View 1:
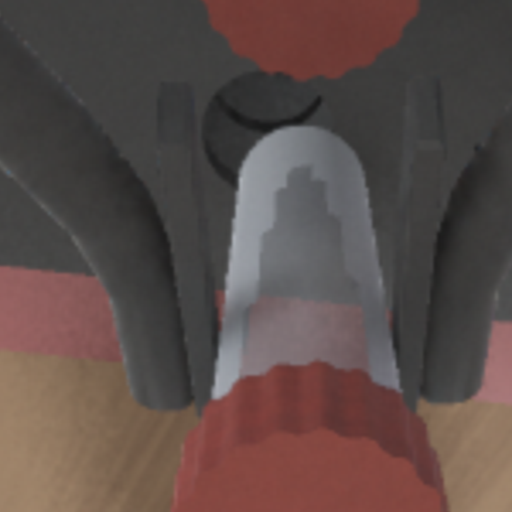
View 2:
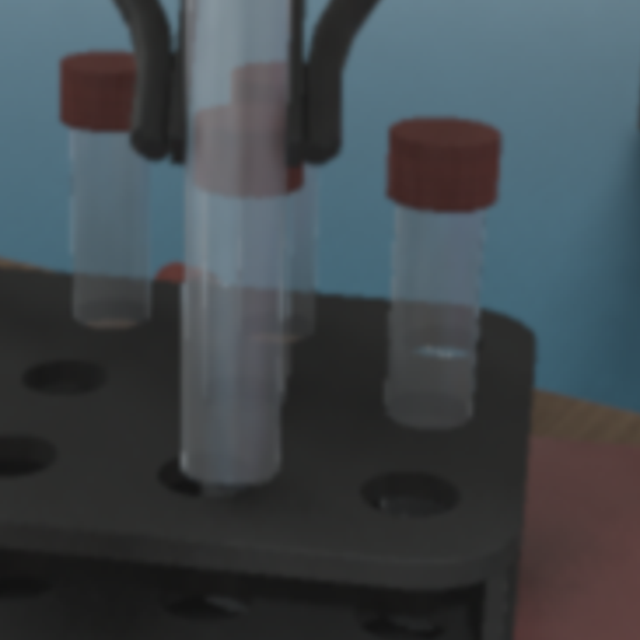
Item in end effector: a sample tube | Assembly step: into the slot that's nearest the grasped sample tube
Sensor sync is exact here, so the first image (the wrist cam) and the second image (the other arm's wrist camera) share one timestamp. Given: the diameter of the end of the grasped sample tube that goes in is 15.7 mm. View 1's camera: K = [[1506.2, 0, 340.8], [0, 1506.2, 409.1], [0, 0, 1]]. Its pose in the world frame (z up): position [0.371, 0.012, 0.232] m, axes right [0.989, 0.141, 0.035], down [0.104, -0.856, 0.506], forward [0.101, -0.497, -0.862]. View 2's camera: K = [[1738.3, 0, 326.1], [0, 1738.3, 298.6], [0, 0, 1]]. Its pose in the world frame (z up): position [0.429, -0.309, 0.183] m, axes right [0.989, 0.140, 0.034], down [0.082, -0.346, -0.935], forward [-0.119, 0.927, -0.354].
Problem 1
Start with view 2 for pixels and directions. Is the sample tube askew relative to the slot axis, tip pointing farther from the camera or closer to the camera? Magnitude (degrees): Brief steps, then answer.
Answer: If it were straight, the sample tube would be seen about 63° from end-on
It's seen about 70° from end-on
Its back end leans 70 - 63 = 7° farther from the camera, so its tip points closer to the camera
Answer: 7° closer
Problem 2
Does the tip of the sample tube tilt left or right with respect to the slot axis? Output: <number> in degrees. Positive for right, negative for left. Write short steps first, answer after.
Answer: Tip at (230, 472)
50 mm back along its center line: (235, 170)
If it were straight, that would be at (235, 179)
The difference has a component of 0.6 px right
At about 6.47 px/mm, that's 0.6 / 6.47 = 0.1 mm
Its back end leans asin(0.1 / 50) = 0° that way
Answer: 0
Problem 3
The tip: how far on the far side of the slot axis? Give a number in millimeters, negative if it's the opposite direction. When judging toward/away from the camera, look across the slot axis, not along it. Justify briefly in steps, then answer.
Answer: View 2: tip at (230, 472), slot at (207, 474)
View 1: tip at (302, 185), slot at (267, 134)
Let g be the gap along the axis, d the offset away from view 2's camera, and s the offset to the right in view 2
s ≈ 3.9 mm
In view 2 it looks 0.3 mm out along the axis: 0.89 g + 0.45 d = 0.3
In view 1 it looks 6.2 mm out along the axis: 0.34 g - 0.94 d - 0.09 s = 6.2
Solving: g = 3.3 mm, d = -5.8 mm
Answer: -5.8
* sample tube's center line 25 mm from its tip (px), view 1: (303, 246)
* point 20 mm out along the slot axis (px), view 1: (266, 195)
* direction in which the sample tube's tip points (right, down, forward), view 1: [-0.03, -0.40, 0.92]
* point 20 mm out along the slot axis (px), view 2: (208, 364)
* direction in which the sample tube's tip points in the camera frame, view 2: [-0.03, 0.97, 0.24]
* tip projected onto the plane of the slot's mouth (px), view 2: (230, 490)
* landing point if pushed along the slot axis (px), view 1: (301, 176)
